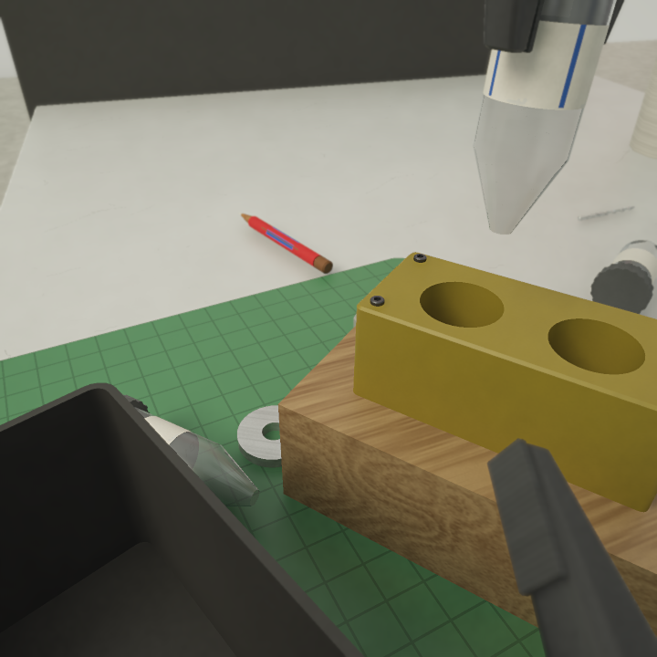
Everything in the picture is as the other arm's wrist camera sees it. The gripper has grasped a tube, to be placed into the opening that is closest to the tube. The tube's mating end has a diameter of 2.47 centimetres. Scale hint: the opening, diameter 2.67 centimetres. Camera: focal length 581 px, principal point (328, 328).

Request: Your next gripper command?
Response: Tilt the tube's top 3° left and 4° to the near side, pivoting on its lower end. Move the tube 7.4 mm left and 5.1 mm to the far side. Then slide it straight in.
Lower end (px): (500, 230)
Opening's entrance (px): (461, 303)
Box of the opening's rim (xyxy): [419, 281, 504, 327]
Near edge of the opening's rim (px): (456, 326)
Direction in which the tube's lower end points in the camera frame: [-0.07, 0.84, 0.54]
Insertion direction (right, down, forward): [-0.01, 0.81, 0.59]
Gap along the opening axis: 29.4 mm
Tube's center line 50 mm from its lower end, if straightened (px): (539, 33)
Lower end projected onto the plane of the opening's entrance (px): (483, 315)
